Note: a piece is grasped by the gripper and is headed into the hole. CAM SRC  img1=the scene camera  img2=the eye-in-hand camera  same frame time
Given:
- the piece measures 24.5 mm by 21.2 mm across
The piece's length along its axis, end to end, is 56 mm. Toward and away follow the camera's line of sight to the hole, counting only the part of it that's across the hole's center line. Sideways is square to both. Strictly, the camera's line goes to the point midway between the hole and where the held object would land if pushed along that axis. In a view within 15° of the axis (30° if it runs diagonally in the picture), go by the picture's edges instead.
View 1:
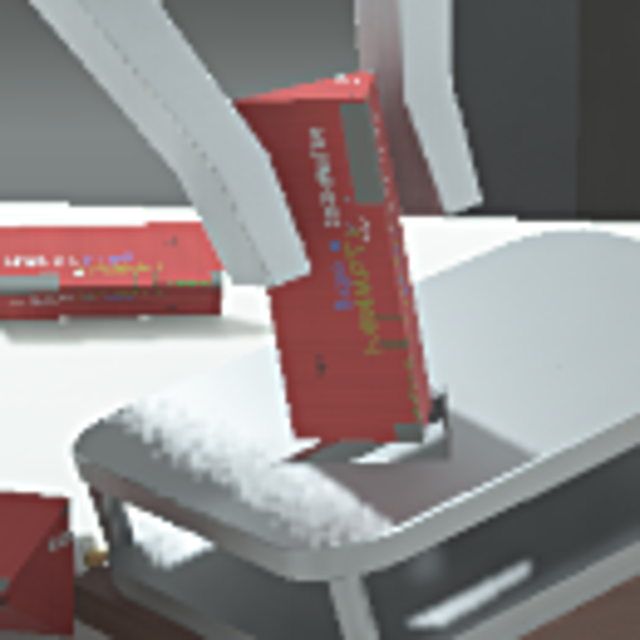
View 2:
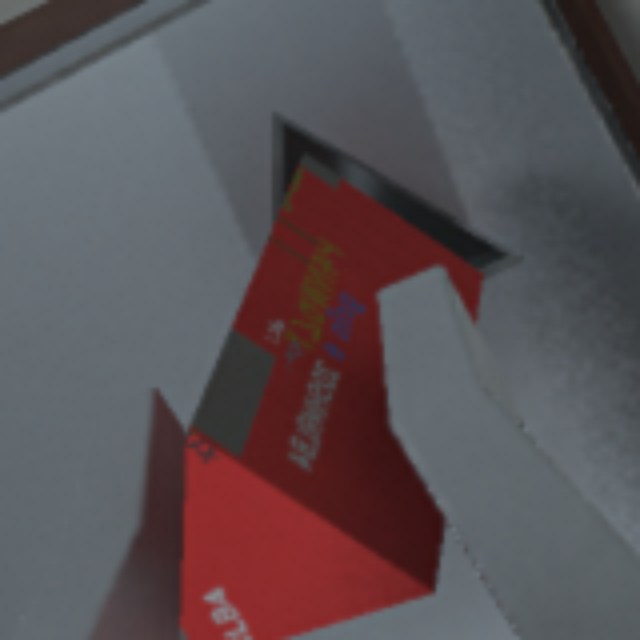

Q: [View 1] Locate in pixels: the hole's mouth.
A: [388, 435]
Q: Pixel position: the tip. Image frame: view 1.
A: [383, 426]
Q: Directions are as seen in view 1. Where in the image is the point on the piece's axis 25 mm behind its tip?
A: [357, 278]
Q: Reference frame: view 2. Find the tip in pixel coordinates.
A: [359, 258]
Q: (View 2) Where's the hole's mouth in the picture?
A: [356, 252]
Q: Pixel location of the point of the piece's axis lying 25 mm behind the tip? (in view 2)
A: [324, 373]
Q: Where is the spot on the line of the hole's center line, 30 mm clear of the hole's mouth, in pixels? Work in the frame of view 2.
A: [341, 372]
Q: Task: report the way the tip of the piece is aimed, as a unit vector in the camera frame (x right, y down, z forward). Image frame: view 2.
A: [0.16, -0.35, 0.92]
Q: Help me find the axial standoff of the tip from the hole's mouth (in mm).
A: 1.8 mm
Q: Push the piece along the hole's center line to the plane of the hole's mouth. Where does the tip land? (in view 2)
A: [360, 252]
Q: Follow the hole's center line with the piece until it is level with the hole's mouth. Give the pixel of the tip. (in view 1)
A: [385, 436]
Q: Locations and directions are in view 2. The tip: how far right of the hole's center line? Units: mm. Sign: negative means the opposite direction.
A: 0.4
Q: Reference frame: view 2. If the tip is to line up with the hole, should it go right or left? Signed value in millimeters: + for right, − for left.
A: -0.4
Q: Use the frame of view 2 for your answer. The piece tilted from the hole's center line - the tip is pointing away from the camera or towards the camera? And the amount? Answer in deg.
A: towards, 5°
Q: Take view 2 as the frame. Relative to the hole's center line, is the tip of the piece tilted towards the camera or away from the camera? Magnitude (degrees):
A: towards, 5°
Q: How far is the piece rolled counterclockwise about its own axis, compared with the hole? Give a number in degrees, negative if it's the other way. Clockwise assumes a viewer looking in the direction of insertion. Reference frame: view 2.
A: -3
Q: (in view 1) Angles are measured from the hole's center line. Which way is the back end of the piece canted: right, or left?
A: It's canted right.
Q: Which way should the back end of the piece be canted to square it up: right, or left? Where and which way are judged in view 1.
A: It should be canted left.
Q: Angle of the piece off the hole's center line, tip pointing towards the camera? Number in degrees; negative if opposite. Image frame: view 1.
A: 4
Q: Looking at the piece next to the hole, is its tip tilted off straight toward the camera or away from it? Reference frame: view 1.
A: Its tip is tilted off toward the camera.
